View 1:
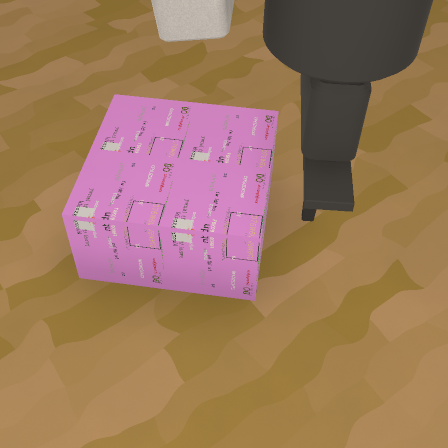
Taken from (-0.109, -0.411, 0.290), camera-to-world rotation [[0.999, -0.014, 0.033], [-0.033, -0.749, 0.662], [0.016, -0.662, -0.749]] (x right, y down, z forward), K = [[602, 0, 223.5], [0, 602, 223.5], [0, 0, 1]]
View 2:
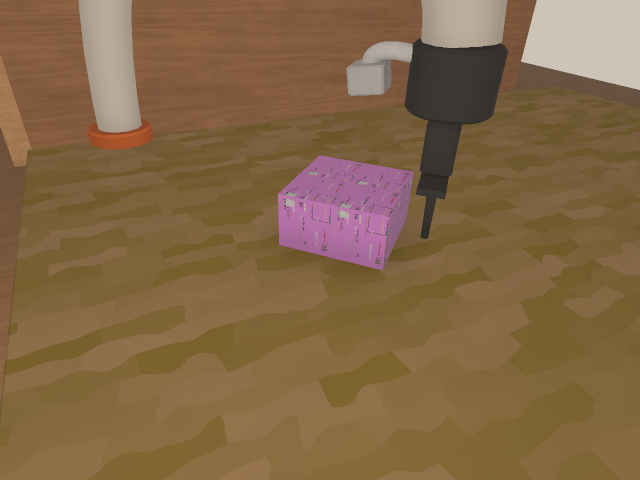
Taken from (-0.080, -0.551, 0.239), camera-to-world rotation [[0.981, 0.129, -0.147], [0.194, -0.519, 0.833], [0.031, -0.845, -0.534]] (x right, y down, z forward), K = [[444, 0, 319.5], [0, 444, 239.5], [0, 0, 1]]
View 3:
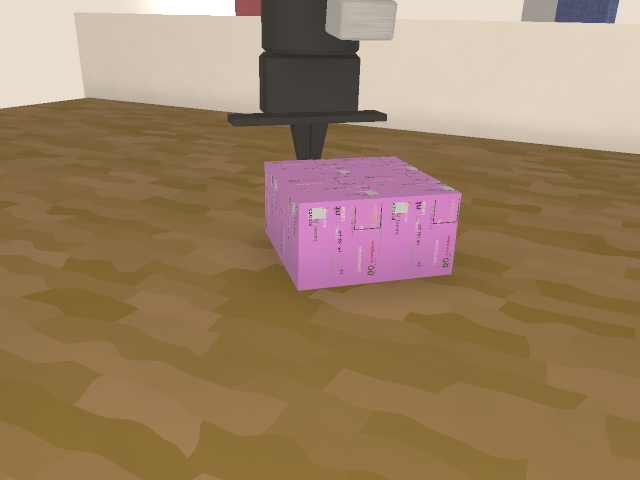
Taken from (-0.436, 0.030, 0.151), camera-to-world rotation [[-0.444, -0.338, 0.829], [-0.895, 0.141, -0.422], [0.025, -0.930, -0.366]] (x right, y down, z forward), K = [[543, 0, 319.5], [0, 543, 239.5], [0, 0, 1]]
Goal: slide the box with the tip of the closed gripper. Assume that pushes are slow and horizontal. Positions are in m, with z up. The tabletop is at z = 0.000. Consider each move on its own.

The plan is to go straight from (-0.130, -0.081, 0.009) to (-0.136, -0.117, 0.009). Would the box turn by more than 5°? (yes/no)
yes

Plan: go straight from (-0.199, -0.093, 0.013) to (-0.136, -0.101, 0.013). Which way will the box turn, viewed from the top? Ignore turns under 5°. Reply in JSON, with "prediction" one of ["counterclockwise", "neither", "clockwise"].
{"prediction": "clockwise"}

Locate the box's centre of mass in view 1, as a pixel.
(181, 192)
